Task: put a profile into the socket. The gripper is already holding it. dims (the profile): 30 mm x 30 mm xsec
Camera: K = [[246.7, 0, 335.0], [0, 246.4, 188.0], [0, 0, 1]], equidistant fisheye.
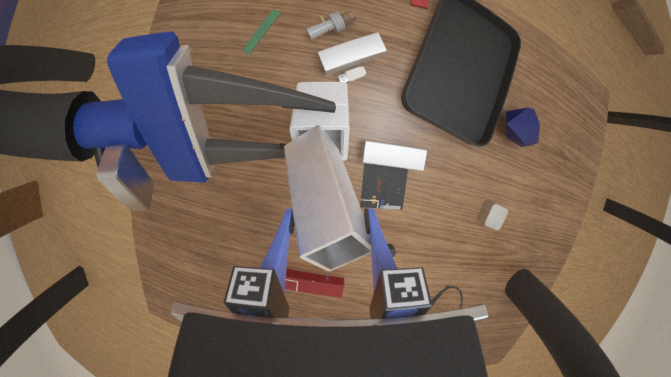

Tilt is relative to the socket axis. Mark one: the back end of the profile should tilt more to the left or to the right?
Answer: left
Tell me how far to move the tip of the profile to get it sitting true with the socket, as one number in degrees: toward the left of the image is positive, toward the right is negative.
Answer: -12°
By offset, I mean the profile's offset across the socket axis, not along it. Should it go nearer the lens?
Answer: No
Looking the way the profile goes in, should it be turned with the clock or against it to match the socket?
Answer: With it
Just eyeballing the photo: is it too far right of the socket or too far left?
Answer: It's too far left.
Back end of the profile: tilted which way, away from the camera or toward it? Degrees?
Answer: Toward the camera, 15°
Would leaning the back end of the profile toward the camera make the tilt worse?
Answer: Yes
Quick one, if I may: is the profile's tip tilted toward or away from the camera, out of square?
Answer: Away
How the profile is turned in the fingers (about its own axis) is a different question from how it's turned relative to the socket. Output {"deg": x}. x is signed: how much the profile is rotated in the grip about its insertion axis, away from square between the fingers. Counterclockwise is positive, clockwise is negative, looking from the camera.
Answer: {"deg": 29}
